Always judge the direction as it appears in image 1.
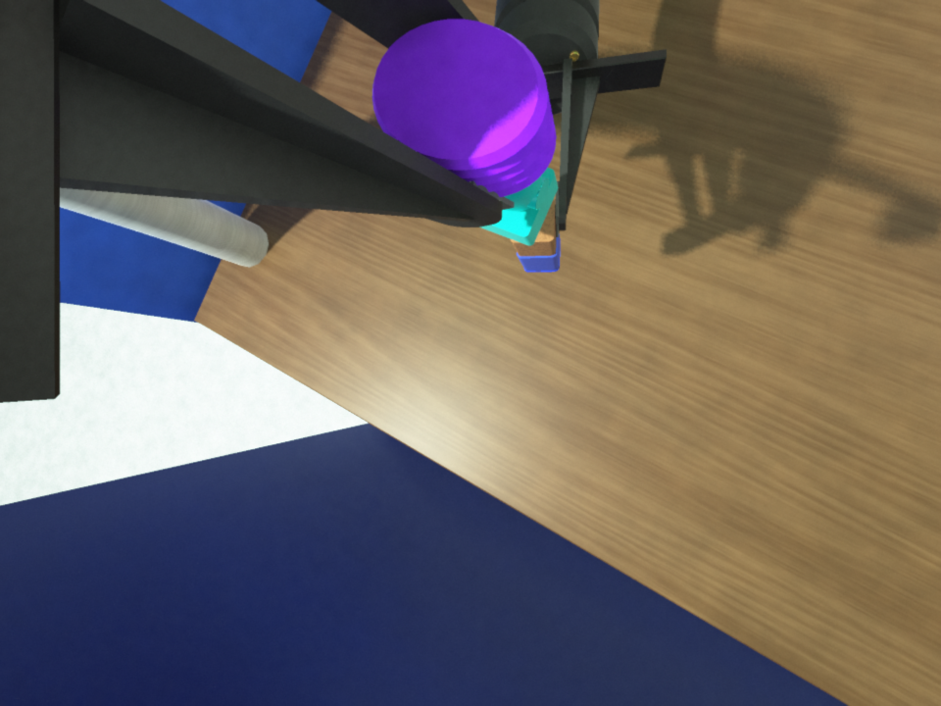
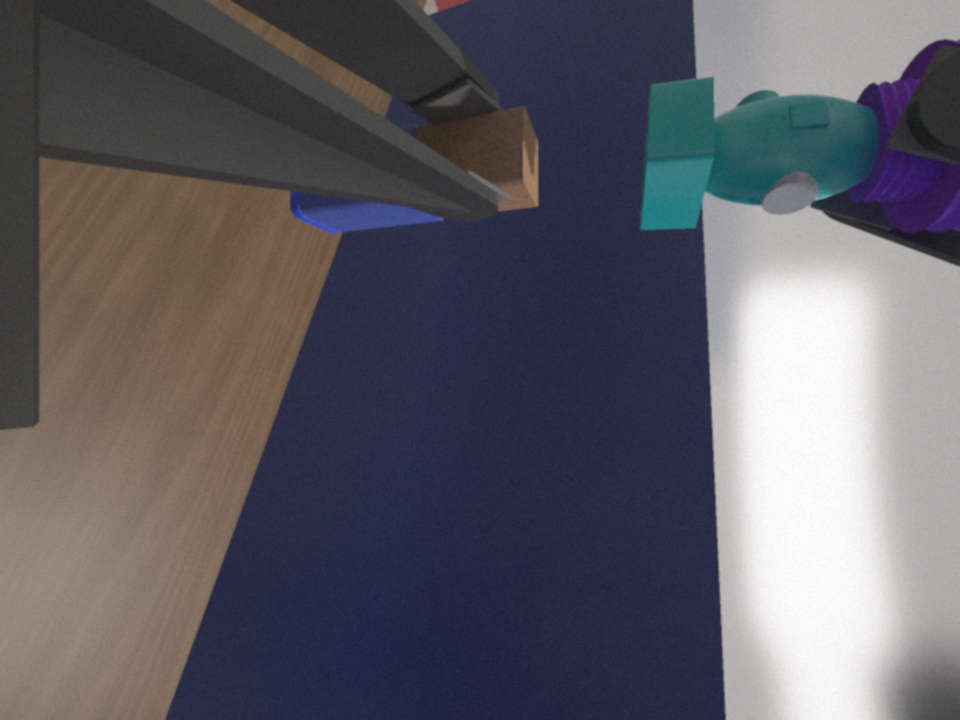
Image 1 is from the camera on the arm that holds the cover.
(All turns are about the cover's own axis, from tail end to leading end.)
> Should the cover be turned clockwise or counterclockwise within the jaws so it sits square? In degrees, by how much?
counterclockwise, 23°
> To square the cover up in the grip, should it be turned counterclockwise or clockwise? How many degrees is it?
counterclockwise, 23°
